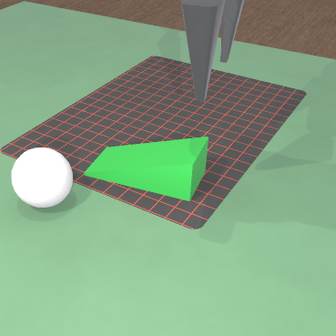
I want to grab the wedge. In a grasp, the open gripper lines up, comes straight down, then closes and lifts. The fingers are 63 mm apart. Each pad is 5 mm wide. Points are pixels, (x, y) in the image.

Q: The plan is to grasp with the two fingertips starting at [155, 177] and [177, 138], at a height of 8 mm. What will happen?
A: A finger hits the wedge on the way in.
